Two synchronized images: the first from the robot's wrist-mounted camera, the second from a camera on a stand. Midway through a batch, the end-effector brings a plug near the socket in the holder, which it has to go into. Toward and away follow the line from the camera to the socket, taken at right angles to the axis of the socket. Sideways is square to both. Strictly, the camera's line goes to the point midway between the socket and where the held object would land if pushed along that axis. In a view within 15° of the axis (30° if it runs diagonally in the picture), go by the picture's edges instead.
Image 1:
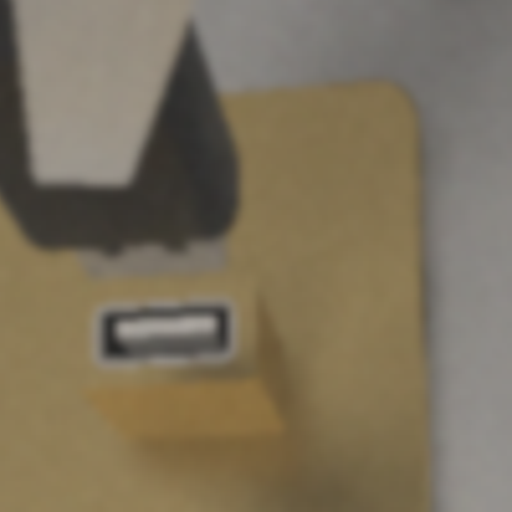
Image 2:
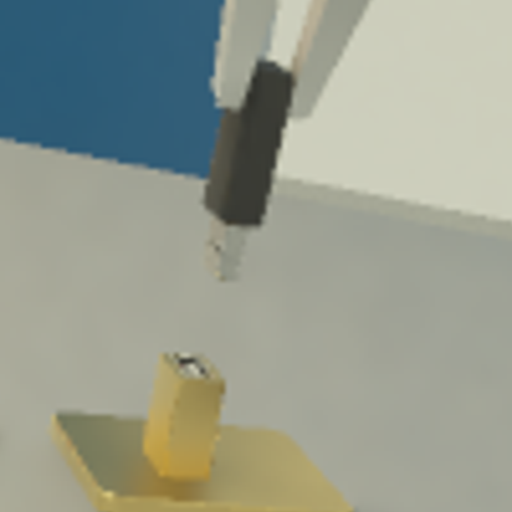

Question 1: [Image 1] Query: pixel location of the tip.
(158, 251)

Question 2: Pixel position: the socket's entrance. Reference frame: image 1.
(164, 332)

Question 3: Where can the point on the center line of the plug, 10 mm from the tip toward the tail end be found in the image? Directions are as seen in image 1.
(135, 205)

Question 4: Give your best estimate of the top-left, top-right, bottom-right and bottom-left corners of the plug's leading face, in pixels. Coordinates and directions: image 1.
(90, 231), (228, 222), (227, 272), (88, 279)

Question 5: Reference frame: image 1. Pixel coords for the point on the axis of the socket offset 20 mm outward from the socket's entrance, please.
(121, 267)

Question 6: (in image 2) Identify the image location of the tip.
(218, 273)

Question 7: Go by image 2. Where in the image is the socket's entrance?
(192, 366)

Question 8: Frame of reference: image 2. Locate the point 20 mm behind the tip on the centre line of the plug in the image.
(240, 178)

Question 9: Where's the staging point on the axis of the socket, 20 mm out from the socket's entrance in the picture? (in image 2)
(208, 274)

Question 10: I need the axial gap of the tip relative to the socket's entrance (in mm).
21.1

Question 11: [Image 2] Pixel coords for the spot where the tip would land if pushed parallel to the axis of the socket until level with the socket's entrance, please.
(200, 372)

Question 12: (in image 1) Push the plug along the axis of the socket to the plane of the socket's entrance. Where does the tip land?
(199, 322)

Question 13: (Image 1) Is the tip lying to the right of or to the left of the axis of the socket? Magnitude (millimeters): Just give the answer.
3.4 mm right

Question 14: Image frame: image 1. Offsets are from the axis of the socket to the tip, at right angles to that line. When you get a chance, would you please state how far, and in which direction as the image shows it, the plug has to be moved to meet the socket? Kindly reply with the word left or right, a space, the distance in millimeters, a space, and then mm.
left 3.4 mm

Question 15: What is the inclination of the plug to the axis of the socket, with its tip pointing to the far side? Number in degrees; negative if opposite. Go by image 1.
-3
